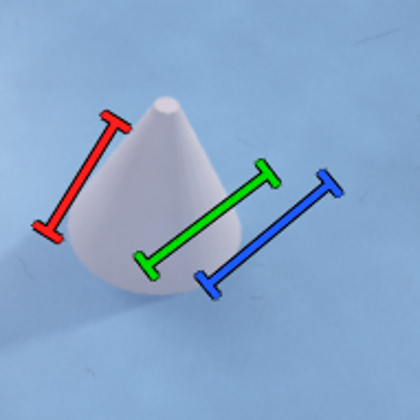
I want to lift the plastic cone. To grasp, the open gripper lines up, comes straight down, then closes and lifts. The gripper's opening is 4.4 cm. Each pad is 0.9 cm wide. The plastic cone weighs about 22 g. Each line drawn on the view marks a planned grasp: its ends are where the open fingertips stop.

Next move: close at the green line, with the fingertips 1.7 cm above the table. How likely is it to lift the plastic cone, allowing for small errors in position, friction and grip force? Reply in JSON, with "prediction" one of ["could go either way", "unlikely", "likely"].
{"prediction": "unlikely"}
